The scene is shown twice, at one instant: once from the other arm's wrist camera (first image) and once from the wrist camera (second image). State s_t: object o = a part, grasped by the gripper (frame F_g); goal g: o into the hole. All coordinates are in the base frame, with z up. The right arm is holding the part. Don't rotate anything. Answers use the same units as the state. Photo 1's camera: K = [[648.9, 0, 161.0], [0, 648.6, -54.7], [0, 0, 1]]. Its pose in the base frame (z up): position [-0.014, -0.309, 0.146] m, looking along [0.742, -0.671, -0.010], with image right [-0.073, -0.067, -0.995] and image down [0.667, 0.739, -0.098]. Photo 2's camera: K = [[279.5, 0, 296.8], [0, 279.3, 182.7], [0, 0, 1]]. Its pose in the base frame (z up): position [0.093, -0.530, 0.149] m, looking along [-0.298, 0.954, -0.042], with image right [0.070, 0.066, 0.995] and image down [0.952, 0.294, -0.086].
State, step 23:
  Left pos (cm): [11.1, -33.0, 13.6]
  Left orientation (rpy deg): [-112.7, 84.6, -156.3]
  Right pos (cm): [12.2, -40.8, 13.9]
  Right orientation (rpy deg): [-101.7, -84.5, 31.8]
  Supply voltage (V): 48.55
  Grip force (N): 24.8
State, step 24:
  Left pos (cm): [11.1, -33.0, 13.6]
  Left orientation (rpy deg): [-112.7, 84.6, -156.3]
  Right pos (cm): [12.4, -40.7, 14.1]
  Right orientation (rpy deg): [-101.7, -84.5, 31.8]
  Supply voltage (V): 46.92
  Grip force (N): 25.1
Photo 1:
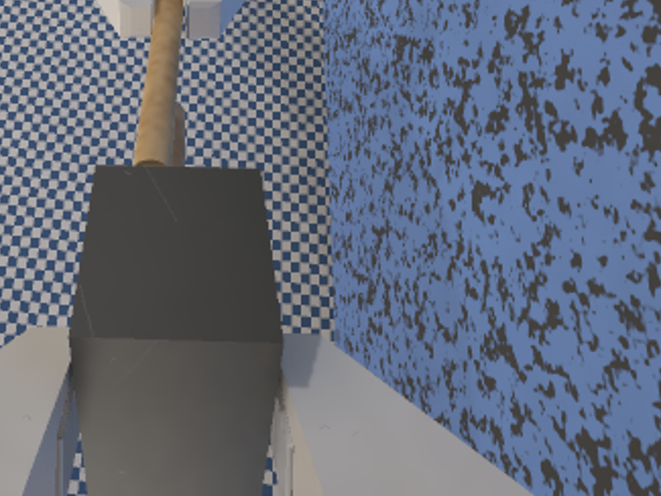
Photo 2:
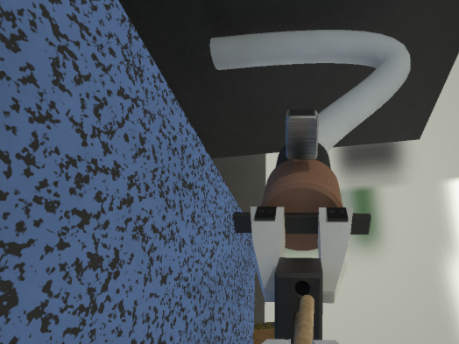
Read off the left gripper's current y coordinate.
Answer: -33.0
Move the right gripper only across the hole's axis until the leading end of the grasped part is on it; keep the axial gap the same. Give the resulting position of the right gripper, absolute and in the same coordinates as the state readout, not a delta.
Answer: [12.0, -40.8, 13.8]
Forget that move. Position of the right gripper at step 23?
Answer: [12.2, -40.8, 13.9]
